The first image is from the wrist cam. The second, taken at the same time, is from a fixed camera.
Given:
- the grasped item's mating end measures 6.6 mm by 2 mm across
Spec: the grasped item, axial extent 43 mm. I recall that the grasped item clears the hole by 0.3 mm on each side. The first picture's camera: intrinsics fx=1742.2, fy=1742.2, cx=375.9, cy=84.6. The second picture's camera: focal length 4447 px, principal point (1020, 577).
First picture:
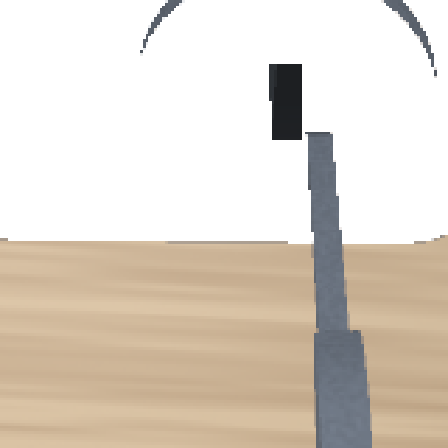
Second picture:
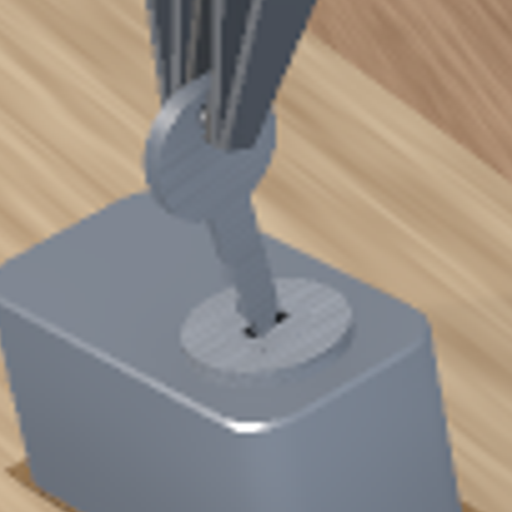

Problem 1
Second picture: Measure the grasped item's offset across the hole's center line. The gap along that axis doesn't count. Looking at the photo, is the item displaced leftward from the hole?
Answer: Yes
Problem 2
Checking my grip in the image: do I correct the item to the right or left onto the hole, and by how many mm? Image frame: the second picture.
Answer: Right, 0.8 mm
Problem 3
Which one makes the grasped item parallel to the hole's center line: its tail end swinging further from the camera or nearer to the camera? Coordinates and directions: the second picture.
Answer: Further
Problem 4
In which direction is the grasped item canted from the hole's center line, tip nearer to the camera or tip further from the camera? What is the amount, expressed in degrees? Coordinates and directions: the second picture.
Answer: Further, 7.6°
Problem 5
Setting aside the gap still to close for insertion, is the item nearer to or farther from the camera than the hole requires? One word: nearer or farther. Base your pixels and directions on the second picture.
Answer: nearer
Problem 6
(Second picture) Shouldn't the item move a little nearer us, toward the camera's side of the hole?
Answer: No
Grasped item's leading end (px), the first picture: (318, 140)
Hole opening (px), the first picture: (286, 102)
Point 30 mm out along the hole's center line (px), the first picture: (265, 373)
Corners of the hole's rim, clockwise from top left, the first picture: (268, 63), (302, 63), (303, 140), (270, 140)
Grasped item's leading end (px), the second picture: (261, 331)
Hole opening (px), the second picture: (266, 324)
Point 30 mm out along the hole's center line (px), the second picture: (230, 139)
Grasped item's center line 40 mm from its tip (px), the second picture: (199, 106)
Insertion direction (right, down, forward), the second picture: [0.06, 0.80, 0.60]
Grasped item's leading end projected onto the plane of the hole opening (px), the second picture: (263, 339)
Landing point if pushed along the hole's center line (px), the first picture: (319, 130)
